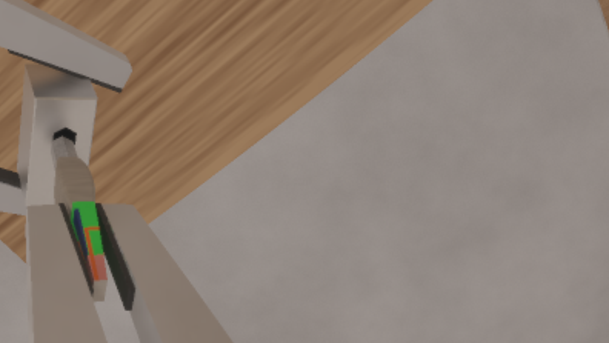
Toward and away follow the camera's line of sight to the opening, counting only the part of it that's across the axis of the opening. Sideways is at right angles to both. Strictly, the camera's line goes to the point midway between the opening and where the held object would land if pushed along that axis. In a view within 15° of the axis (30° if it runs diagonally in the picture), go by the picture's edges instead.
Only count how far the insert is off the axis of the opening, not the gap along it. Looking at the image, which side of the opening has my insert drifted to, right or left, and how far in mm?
Left, 1.1 mm
